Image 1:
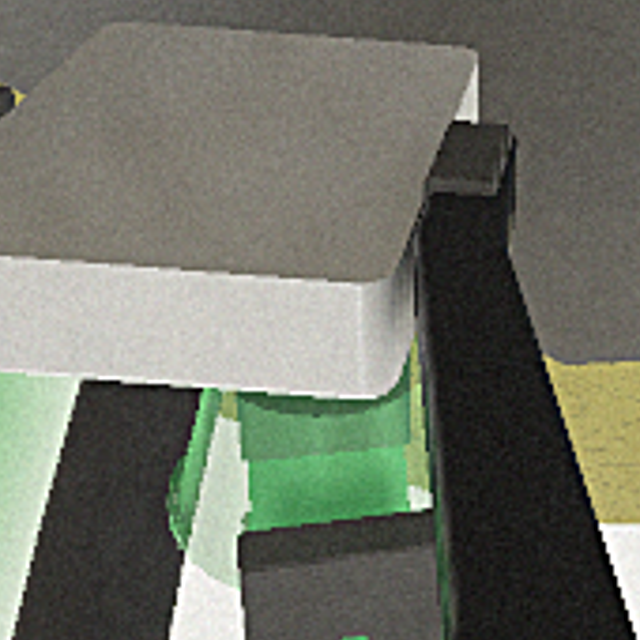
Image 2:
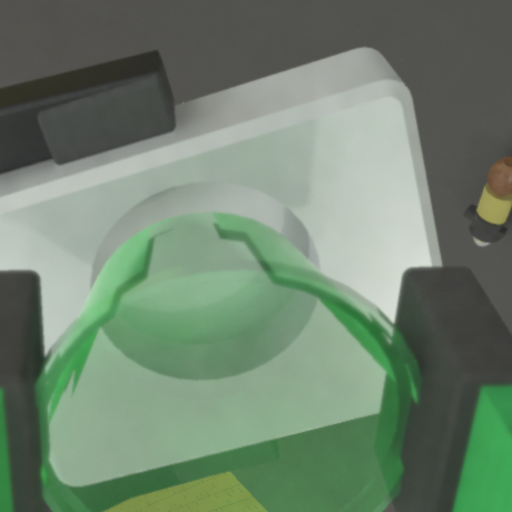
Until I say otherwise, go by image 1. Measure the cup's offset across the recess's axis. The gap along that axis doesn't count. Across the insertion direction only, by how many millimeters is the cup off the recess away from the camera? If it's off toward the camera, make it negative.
-1.6 mm
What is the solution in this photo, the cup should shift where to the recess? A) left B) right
A
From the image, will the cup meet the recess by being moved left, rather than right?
Yes
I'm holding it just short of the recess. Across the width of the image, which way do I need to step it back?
To the left.
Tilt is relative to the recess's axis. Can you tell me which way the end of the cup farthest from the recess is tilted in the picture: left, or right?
Left
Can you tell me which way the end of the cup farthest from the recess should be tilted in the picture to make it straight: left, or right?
Right
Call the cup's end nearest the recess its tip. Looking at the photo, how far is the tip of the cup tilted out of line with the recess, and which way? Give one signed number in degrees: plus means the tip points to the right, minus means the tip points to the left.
2°
